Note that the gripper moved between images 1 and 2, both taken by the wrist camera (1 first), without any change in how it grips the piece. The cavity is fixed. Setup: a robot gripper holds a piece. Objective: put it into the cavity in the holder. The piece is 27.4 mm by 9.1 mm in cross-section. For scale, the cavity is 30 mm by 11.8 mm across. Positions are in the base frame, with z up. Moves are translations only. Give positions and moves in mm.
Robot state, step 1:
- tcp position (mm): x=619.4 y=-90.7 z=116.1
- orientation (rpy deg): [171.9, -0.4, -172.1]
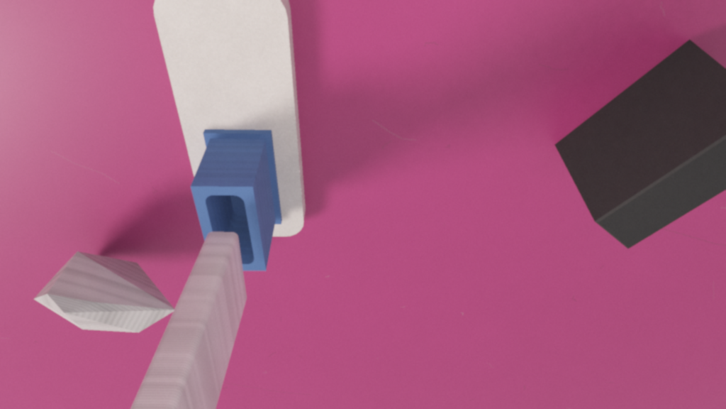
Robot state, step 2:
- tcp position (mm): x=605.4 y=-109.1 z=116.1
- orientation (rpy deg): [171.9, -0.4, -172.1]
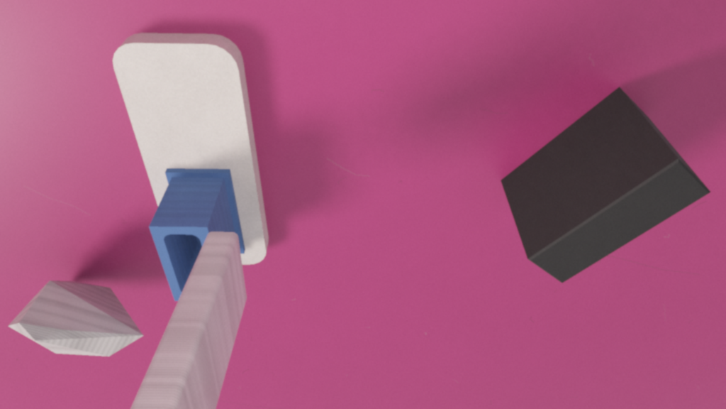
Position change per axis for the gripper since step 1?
x=-14.0 y=-18.4 z=0.0

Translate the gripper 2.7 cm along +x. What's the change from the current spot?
x=27.0 y=0.0 z=0.0
